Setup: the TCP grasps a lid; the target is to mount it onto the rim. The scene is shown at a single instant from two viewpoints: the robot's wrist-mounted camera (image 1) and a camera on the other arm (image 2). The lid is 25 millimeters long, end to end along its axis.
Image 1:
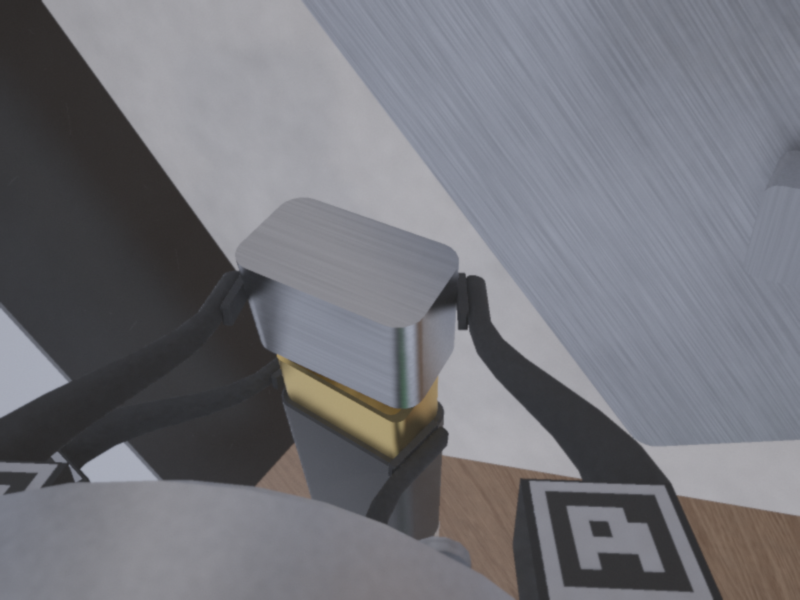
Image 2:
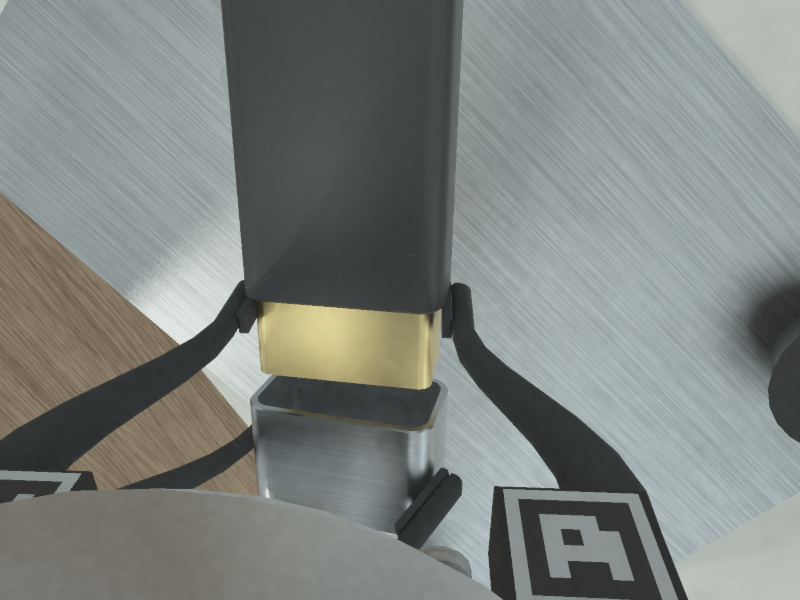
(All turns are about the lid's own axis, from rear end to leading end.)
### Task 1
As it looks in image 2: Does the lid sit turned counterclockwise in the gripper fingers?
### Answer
Yes

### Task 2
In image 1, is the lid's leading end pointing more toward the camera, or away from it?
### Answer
Away

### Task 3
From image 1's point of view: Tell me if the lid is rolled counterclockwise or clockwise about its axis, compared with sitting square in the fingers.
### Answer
Clockwise

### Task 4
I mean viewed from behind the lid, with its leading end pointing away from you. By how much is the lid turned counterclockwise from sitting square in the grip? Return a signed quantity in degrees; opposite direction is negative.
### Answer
-26.2
